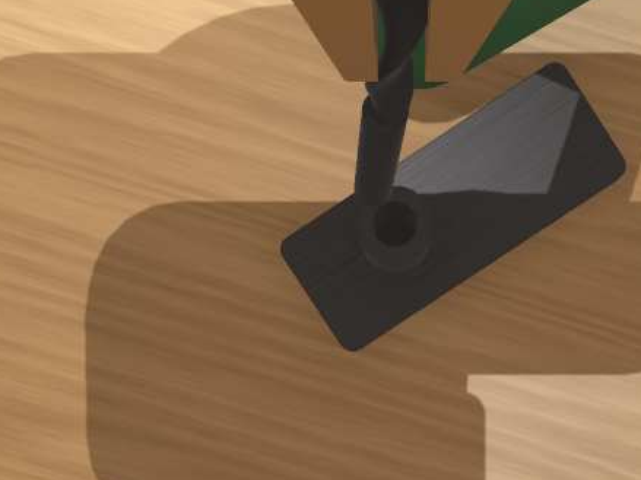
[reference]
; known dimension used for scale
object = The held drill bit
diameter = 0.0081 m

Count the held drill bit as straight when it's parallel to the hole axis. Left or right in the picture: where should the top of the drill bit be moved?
Left

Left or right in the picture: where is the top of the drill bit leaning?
Right

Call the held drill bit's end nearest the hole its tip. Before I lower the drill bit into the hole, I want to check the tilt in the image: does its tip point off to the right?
No

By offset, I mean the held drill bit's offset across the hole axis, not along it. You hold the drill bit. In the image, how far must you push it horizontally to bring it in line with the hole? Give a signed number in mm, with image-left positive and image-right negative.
-4.6 mm

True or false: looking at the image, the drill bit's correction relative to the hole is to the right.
True

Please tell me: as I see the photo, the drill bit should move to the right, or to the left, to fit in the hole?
To the right

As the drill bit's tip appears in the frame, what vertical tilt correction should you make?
Tip tilted up

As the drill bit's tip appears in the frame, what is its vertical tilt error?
Tip tilted down

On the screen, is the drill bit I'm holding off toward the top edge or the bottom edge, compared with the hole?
top
